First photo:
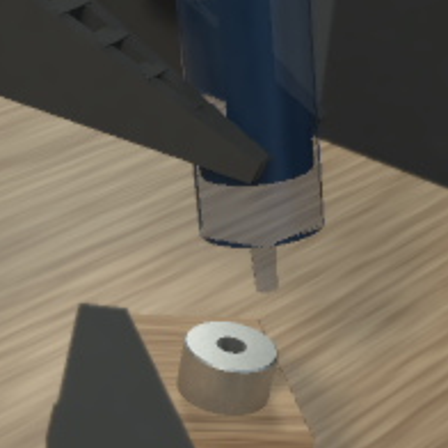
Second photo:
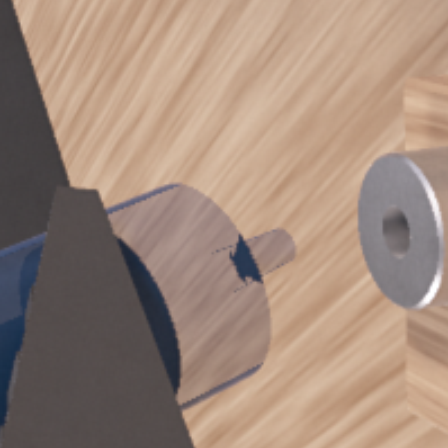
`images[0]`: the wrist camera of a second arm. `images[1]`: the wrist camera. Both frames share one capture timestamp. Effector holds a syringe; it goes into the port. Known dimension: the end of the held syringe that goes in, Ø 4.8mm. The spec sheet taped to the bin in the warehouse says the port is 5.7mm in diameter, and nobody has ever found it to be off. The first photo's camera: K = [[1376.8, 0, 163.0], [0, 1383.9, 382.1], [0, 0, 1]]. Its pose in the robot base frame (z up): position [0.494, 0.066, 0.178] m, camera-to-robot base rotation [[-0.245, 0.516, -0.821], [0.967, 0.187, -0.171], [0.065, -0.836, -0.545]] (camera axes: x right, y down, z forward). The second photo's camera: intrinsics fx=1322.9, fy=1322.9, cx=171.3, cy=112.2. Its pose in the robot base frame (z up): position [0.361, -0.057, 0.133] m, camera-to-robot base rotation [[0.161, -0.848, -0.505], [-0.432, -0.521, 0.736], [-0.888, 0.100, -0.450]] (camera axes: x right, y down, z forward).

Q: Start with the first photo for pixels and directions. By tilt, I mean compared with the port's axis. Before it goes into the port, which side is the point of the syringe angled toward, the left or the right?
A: It's angled toward the right.
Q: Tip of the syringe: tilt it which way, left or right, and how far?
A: 16° to the left
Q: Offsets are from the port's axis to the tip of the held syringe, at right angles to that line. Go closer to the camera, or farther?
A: Closer.
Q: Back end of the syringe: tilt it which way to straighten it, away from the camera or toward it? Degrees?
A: Toward the camera, 6°
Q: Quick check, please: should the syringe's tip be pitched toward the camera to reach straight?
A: No
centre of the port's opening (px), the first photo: [231, 345]
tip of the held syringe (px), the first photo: [266, 288]
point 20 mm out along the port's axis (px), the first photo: [251, 247]
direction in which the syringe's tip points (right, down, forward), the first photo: [0.11, 0.90, 0.41]
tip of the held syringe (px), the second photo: [284, 244]
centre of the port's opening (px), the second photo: [396, 231]
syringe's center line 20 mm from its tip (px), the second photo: [139, 311]
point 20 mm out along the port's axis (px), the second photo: [232, 255]
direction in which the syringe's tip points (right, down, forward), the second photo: [0.79, -0.29, 0.54]
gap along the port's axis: 11 mm
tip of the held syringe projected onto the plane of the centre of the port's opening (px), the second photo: [373, 231]
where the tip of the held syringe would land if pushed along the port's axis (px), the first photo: [255, 342]
